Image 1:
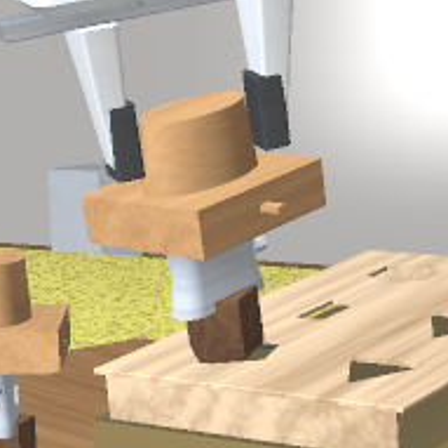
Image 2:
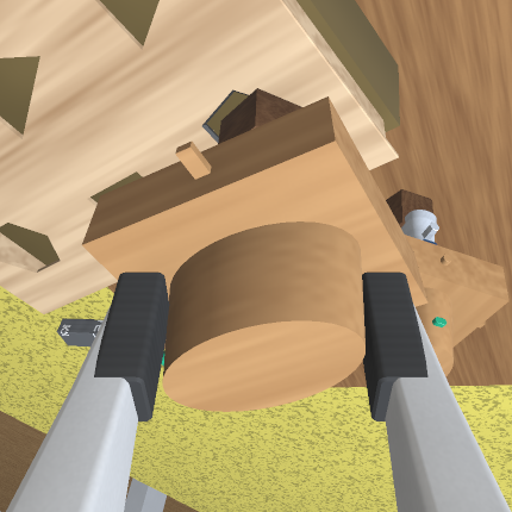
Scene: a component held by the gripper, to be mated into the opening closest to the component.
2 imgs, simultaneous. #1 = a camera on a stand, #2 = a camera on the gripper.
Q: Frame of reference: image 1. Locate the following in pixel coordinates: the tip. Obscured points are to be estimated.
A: (226, 350)

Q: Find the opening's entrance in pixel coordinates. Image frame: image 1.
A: (237, 351)

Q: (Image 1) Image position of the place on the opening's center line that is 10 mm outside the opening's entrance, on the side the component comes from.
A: (234, 322)

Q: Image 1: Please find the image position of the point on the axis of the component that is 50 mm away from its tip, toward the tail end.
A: (205, 204)

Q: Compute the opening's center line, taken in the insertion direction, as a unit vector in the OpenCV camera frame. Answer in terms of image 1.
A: [0.08, 0.93, 0.36]

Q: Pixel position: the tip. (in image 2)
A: (264, 123)

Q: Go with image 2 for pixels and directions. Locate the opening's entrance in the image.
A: (249, 128)

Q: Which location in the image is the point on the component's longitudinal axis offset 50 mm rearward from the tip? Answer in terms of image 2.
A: (263, 245)

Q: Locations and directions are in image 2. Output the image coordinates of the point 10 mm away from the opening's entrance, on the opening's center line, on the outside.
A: (245, 149)

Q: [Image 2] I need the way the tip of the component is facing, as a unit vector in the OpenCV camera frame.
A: [0.00, -0.57, 0.82]

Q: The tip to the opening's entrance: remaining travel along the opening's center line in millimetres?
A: 2.3 mm

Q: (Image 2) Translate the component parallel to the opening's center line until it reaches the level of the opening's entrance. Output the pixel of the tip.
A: (265, 118)

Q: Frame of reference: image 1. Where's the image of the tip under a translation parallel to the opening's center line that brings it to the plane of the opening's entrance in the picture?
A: (226, 357)

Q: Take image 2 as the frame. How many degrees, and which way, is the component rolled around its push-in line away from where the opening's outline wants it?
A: 8° clockwise.

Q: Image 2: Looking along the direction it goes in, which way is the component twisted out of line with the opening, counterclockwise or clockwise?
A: It's twisted 8° clockwise out of line.

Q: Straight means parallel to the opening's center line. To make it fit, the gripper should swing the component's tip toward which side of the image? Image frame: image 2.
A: Right

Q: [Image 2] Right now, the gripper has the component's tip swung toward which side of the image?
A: Left

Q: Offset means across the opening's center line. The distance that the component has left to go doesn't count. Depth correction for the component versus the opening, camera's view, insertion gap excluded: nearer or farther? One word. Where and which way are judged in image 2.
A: farther

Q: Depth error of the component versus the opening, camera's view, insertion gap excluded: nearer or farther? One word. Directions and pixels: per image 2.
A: nearer

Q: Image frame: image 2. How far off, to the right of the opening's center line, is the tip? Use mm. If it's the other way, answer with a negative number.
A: 4.6

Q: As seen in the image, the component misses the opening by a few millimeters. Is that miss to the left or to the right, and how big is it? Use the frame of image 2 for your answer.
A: To the right, 4.6 mm

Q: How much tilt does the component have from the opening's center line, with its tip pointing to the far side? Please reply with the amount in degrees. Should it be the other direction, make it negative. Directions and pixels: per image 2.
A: 4

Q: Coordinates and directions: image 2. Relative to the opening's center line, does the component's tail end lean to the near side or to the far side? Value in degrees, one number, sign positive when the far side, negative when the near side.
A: -4

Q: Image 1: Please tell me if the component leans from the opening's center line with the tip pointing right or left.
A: right

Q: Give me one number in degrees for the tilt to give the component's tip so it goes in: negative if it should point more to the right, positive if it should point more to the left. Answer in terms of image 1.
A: +3°
